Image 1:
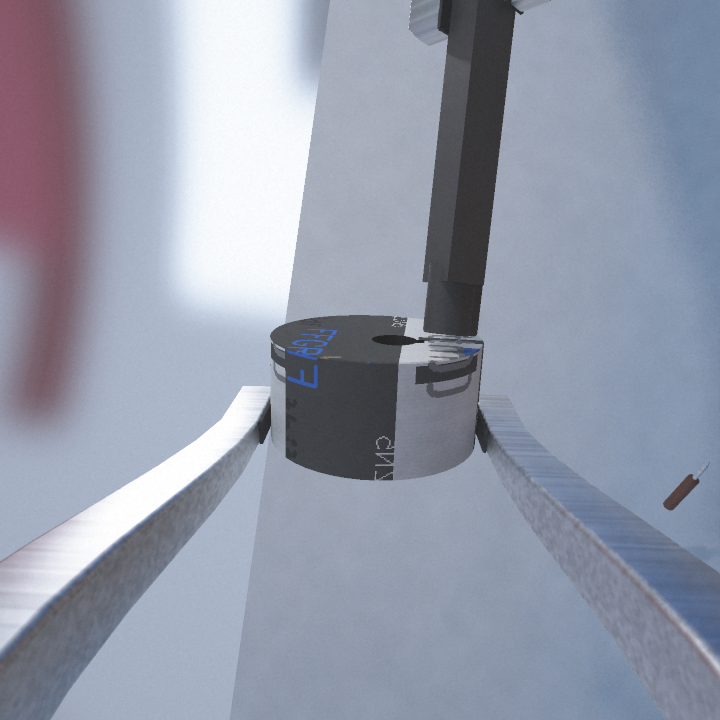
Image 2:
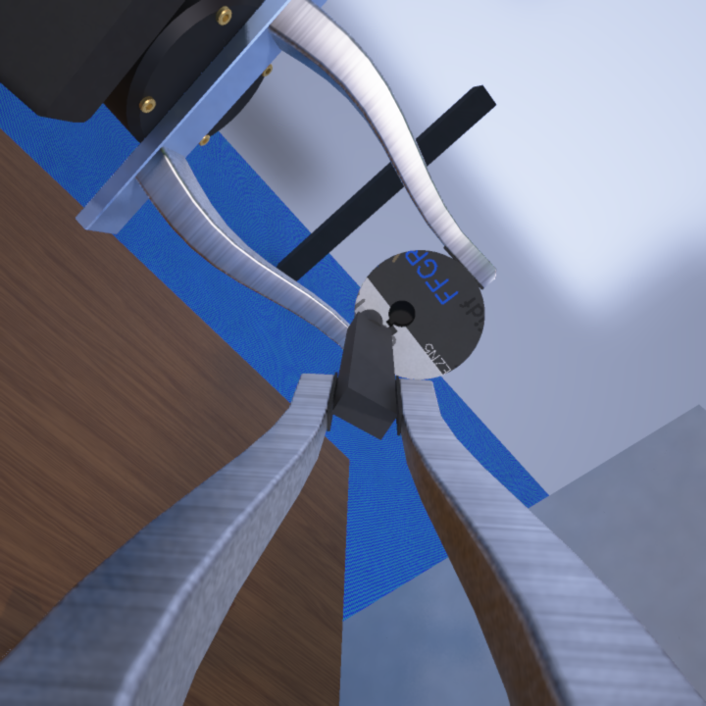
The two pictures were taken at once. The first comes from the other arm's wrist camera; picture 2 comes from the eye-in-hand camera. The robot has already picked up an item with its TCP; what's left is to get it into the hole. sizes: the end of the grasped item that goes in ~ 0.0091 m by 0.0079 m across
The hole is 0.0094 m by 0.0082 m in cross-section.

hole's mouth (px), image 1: [394, 340]
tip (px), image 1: [446, 333]
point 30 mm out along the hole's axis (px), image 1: [403, 161]
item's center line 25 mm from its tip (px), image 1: [462, 181]
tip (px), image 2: [369, 321]
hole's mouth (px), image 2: [401, 313]
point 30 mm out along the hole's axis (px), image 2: [398, 326]
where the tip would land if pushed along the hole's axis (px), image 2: [370, 320]
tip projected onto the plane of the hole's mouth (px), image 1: [445, 348]

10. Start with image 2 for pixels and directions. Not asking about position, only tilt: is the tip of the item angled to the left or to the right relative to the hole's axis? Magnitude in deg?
4° left

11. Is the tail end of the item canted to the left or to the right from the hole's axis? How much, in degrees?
4° right

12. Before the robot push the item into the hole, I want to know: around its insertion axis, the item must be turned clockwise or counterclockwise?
Clockwise

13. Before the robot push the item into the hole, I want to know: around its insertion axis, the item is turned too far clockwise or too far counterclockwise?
Too far counterclockwise

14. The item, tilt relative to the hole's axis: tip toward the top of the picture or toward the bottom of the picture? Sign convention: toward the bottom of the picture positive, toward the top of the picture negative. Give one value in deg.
-9

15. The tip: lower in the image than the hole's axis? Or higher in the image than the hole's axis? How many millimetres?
2 mm lower

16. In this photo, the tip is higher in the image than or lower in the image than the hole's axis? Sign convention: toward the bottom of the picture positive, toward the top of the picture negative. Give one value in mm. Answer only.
2

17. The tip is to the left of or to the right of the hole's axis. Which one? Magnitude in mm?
9 mm left

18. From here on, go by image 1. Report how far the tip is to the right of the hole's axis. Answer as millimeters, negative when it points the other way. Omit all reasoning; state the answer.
9

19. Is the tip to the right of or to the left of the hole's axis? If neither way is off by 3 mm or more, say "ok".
right

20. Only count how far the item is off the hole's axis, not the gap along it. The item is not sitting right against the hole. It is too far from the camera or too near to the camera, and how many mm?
Too near to the camera, by 4 mm.
